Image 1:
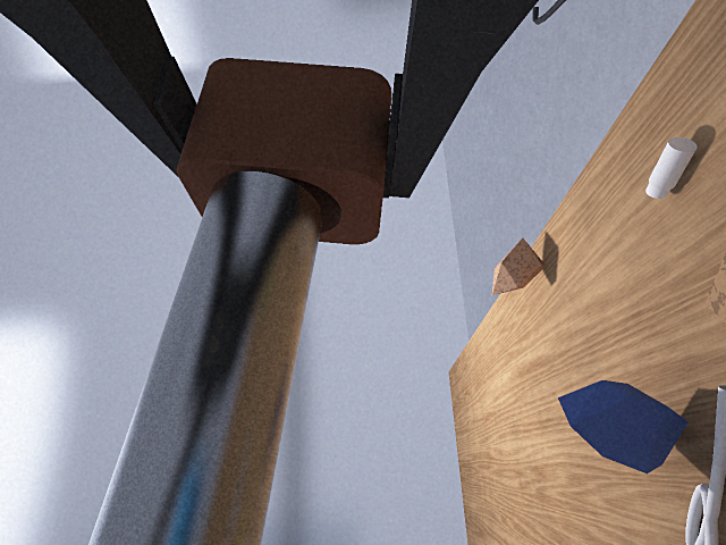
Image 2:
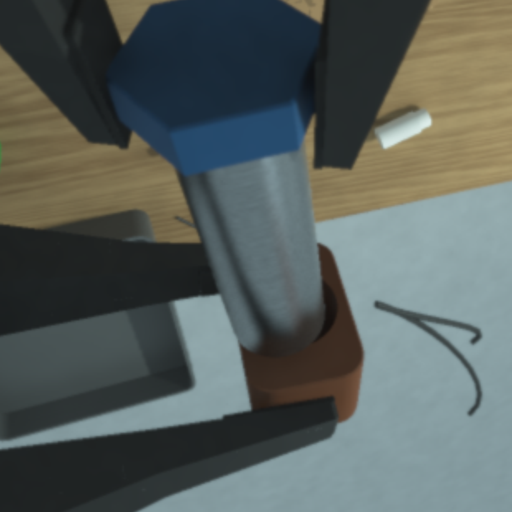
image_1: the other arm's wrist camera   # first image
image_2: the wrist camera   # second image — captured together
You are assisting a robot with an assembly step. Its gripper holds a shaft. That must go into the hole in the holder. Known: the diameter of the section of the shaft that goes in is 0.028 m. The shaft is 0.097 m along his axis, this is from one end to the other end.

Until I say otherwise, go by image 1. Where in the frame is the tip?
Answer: [269, 203]
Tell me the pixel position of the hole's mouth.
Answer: [288, 208]
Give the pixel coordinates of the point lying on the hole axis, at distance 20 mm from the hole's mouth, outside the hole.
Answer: [276, 277]
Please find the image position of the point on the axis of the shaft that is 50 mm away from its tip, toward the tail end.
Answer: [216, 401]
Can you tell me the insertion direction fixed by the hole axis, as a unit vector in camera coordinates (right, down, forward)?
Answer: [0.10, -0.91, 0.41]
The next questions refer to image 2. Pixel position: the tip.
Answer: [278, 318]
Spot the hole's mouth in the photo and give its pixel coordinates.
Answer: [291, 307]
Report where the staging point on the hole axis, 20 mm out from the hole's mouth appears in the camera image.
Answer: [290, 268]
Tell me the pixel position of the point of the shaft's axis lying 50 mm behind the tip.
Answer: [254, 214]
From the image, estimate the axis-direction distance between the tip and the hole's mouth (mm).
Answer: 1.9 mm
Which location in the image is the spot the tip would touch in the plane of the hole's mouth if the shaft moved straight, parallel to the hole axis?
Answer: [278, 321]
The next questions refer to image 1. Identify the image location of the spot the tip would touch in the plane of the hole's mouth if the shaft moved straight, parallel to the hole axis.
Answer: [270, 197]
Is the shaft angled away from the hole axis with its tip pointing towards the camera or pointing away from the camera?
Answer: Away
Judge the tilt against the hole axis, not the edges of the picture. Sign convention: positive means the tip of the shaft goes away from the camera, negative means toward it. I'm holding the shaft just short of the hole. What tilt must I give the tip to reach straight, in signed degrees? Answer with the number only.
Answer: -4
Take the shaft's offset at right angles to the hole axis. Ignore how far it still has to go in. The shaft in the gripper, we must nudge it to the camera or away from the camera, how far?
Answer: Away from the camera, 3.7 mm.
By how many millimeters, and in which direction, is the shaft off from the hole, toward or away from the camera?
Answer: 3.7 mm toward the camera
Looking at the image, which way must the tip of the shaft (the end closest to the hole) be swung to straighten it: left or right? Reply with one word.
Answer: left
